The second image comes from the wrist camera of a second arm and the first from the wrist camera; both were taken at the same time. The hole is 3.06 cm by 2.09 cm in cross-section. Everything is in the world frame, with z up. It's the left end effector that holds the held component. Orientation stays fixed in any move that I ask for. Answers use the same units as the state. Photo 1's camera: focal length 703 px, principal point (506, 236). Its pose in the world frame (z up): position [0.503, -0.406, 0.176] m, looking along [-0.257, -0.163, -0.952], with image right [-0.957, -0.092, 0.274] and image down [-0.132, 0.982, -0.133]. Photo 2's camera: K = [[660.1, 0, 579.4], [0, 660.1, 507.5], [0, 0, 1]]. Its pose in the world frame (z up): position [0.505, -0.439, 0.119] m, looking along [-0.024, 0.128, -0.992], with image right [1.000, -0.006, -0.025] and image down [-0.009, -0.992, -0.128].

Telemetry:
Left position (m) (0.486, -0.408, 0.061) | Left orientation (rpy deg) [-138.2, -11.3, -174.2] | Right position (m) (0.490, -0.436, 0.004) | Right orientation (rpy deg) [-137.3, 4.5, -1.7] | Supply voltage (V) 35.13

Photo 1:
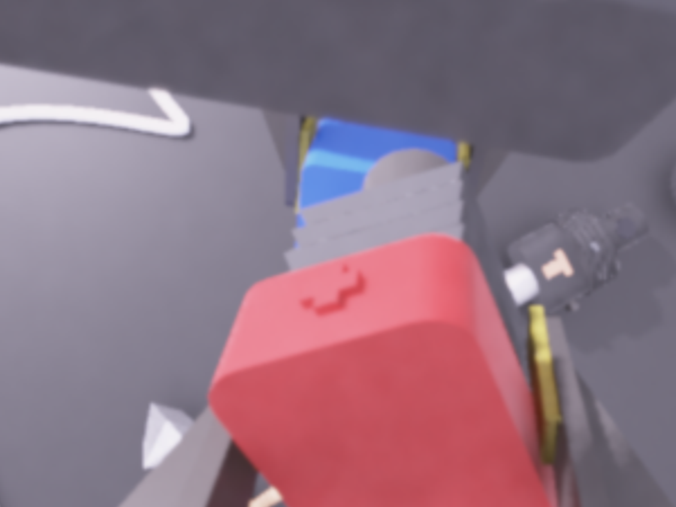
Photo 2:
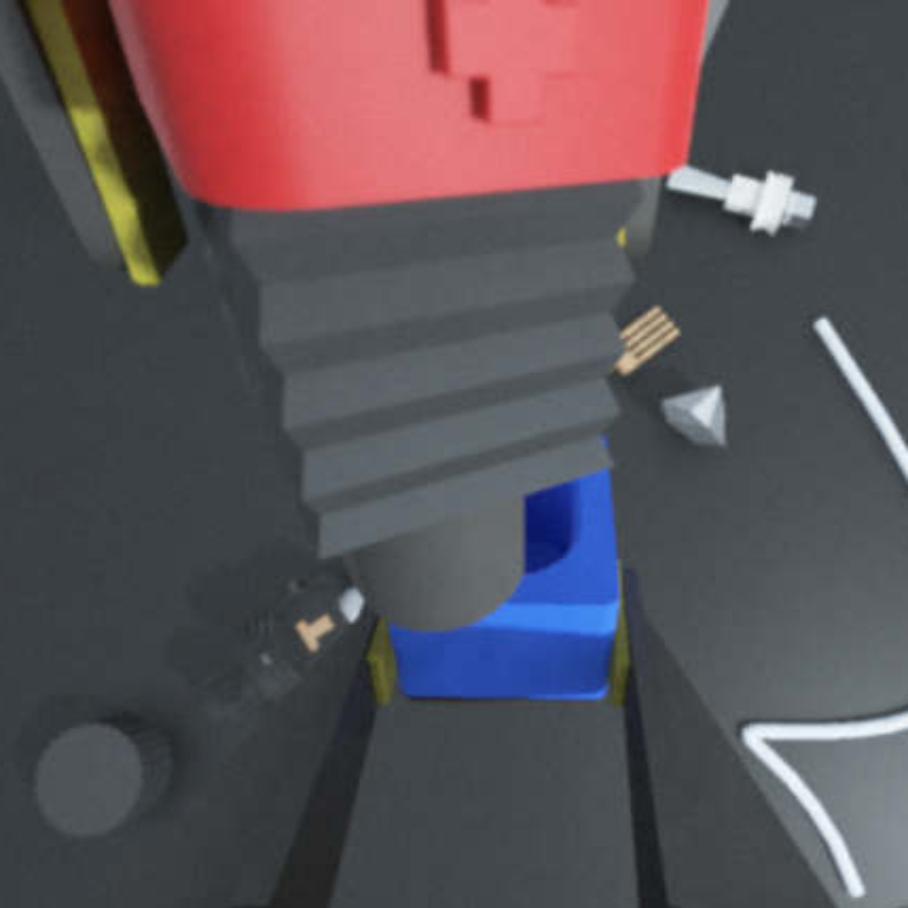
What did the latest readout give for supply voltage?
35.13 V

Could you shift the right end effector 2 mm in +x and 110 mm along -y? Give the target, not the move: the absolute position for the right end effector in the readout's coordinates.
(0.492, -0.546, 0.004)

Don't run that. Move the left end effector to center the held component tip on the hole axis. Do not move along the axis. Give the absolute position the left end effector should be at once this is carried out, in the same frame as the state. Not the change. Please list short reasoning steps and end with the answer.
Now at (0.486, -0.408, 0.061)
Move by (0.009, 0.014, -0.014)
x: 0.486 + 0.009 = 0.495
y: -0.408 + 0.014 = -0.394
z: 0.061 - 0.014 = 0.047
Answer: (0.495, -0.394, 0.047)
